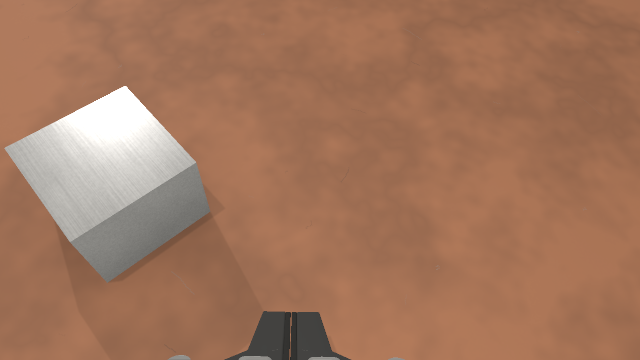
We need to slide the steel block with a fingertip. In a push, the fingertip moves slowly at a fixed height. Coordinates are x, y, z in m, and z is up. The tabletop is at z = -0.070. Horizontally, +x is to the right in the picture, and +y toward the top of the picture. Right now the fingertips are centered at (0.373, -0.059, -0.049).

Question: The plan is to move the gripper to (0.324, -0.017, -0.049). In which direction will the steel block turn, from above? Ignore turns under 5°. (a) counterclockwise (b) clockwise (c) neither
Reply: c
